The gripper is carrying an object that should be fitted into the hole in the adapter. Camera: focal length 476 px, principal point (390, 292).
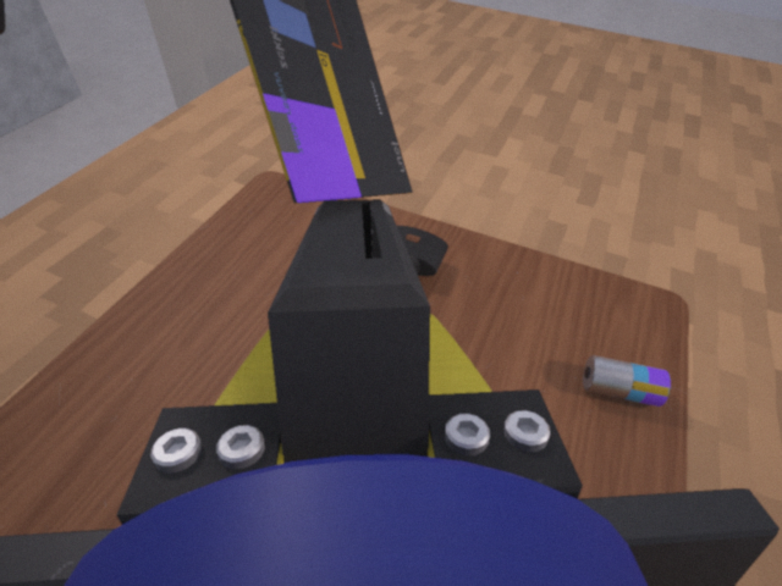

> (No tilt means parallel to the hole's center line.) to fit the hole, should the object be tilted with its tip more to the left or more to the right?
left

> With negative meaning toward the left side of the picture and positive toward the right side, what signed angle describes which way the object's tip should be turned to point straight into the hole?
-15°

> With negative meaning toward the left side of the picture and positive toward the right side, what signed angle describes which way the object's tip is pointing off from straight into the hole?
+15°

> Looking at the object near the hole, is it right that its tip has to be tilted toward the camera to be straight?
No

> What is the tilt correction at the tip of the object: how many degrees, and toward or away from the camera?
14° away from the camera

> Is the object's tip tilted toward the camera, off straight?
Yes.

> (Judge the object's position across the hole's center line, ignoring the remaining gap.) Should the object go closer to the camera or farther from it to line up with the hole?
Closer

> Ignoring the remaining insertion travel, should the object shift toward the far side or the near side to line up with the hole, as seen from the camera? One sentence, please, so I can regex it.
It should shift toward the near side.
